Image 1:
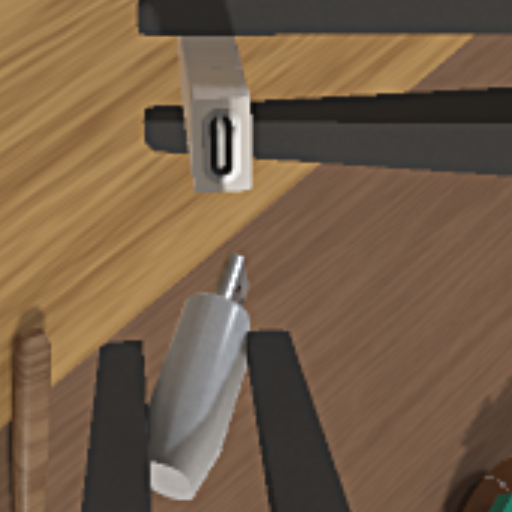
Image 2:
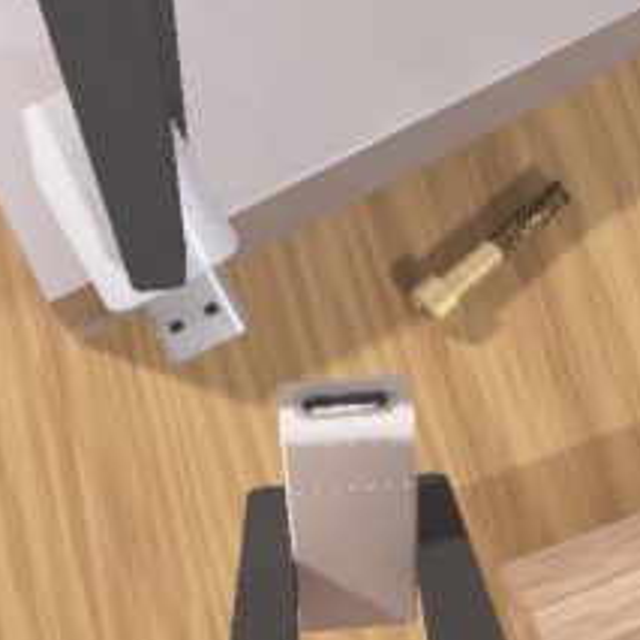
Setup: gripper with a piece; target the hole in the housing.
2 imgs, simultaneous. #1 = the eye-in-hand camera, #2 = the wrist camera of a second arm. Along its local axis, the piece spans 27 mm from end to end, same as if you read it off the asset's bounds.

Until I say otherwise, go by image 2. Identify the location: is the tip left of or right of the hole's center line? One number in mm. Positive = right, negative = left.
-11.9
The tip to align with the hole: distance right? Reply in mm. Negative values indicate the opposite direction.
11.9
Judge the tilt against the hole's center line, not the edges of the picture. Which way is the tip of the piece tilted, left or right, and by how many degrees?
Right, 23 degrees
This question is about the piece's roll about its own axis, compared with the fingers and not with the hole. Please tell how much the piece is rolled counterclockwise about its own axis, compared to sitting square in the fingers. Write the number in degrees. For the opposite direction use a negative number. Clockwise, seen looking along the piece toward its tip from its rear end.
5
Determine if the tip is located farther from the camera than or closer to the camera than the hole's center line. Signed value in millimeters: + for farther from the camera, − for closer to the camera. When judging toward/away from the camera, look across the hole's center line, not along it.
-0.4
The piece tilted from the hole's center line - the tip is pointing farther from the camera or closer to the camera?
closer
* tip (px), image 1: (237, 270)
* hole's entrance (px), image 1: (221, 146)
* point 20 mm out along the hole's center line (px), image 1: (238, 239)
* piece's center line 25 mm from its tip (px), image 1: (172, 467)
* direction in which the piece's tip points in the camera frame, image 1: [0.32, -0.76, 0.57]
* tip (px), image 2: (213, 345)
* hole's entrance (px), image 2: (345, 402)
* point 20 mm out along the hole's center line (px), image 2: (334, 231)
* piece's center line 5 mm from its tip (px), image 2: (186, 298)
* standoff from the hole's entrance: 9.0 mm
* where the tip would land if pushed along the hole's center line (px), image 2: (222, 417)
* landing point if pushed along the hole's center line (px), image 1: (230, 228)
